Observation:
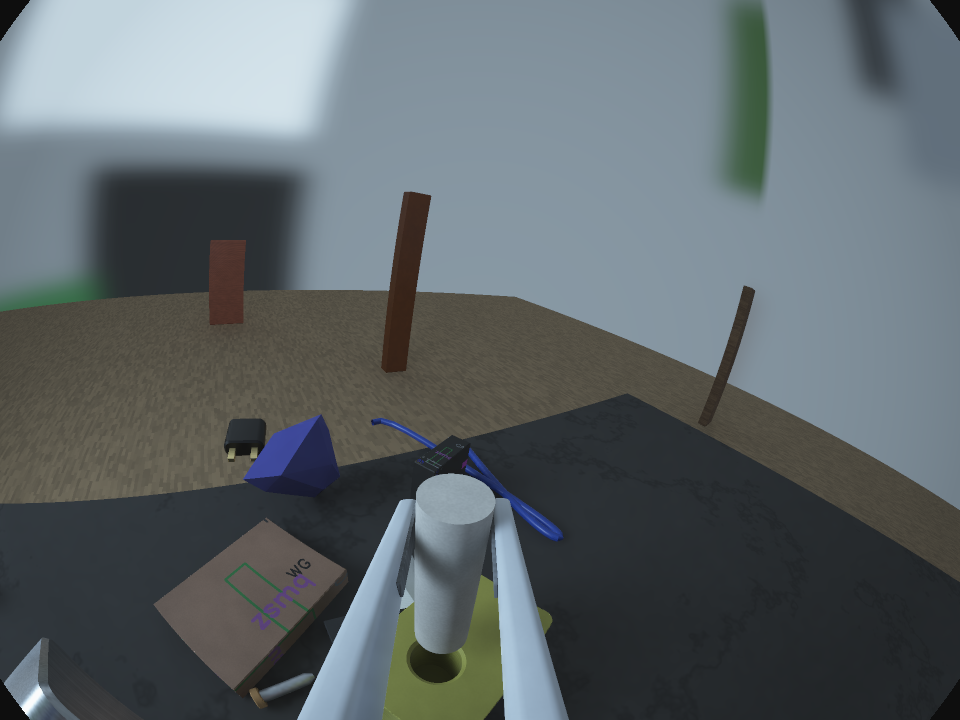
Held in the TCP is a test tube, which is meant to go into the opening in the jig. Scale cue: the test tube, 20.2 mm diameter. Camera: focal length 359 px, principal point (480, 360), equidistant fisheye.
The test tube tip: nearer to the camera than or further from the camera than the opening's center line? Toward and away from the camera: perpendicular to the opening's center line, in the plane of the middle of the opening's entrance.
Further

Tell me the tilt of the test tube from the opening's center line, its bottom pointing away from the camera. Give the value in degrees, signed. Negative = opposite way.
-1

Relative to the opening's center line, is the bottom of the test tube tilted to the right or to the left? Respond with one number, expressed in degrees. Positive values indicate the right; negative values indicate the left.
4

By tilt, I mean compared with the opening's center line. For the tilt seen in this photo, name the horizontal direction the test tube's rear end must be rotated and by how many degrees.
Right, 4°
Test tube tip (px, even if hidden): (441, 633)
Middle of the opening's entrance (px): (436, 659)
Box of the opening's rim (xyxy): [410, 638, 462, 681]
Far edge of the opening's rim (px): (441, 639)
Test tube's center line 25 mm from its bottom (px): (444, 600)
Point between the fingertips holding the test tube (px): (454, 504)
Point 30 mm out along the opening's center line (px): (444, 629)
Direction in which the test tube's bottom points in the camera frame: [-0.12, 0.94, 0.31]
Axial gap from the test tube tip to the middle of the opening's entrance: 13.3 mm
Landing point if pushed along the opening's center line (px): (437, 646)
